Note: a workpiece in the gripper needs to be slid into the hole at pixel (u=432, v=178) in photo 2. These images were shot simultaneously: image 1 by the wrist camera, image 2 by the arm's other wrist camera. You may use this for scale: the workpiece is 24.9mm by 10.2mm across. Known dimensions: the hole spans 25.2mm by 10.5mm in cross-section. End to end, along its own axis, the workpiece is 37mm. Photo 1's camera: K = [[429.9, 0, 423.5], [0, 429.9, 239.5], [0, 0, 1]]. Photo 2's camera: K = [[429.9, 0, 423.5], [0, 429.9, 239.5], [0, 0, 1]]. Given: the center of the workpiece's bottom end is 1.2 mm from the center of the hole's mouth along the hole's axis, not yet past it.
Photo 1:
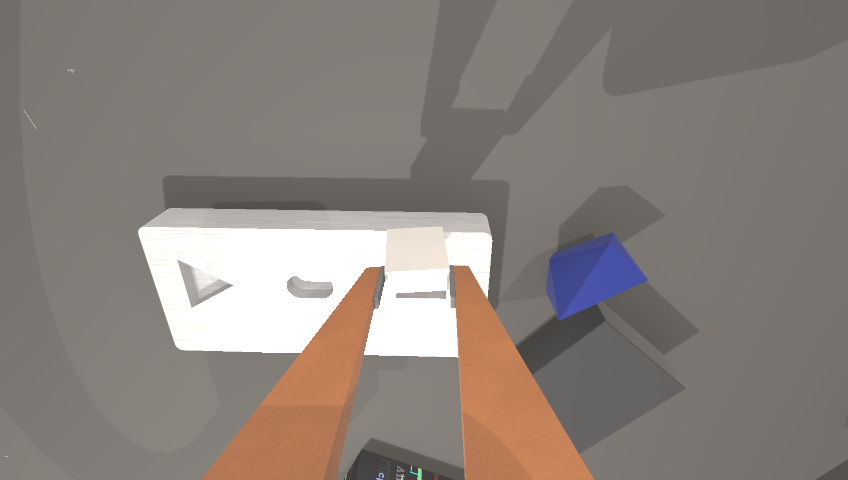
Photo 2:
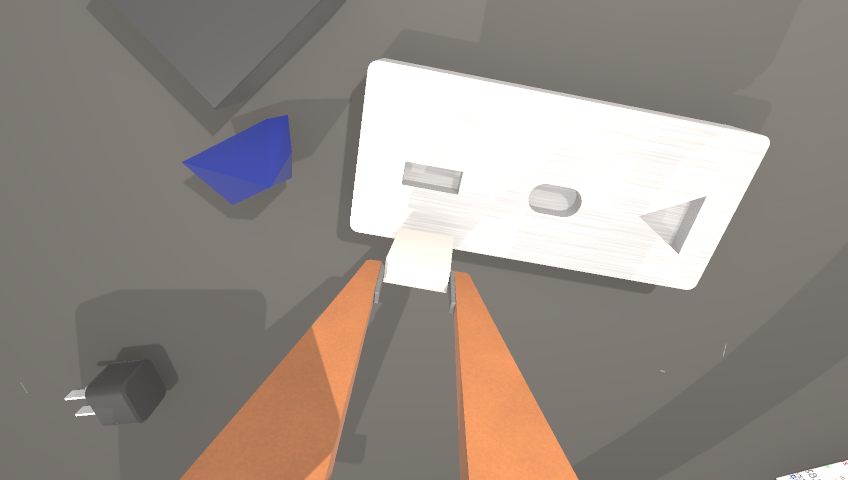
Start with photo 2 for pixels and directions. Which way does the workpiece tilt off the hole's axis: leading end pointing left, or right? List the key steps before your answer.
Leading end at (425, 241)
30 mm back along its center line: (418, 269)
If it were straight, that would be at (423, 273)
The difference has a component of 5.5 px left
At about 2.52 px/mm, that's 5.5 / 2.52 = 2.2 mm
Its back end leans asin(2.2 / 30) = 4° that way, so its leading end points right
So: Right
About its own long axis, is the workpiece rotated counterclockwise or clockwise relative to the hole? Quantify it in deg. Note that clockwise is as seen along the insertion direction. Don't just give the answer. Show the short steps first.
Across its leading end, its midline runs from (401, 237) to (449, 245)
Matched to the hole, that would run from (401, 236) to (449, 246)
So it's rolled about 2° counterclockwise
So: 2° counterclockwise
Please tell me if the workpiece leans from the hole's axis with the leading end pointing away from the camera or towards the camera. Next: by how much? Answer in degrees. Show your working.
If it were straight, the workpiece would be seen about 25° from end-on
It's seen about 22° from end-on
Its back end leans 25 - 22 = 3° towards the camera, so its leading end points away from the camera
So: 3° away
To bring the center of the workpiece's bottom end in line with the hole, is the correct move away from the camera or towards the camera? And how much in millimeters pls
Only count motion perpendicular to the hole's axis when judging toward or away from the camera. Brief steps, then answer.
Photo 2: leading end at (425, 241), hole at (432, 178)
Photo 1: leading end at (415, 236), hole at (420, 289)
Let g be the gap along the axis, d the offset away from photo 2's camera, and s the offset to the right in photo 2
s ≈ -1.3 mm
In photo 2 it looks 29.0 mm out along the axis: 0.29 g + 0.96 d + 0.01 s = 29.0
In photo 1 it looks -24.0 mm out along the axis: 0.55 g - 0.82 d + 0.16 s = -24.0
Solving: g = 1.2 mm, d = 29.8 mm
So: 29.8 mm towards
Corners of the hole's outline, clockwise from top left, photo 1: (395, 279), (446, 280), (446, 298), (395, 297)
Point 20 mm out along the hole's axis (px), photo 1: (418, 314)
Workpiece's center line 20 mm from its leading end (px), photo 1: (416, 259)
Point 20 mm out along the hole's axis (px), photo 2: (431, 193)
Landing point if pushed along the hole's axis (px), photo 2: (425, 240)
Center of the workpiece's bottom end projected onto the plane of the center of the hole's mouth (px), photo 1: (415, 235)
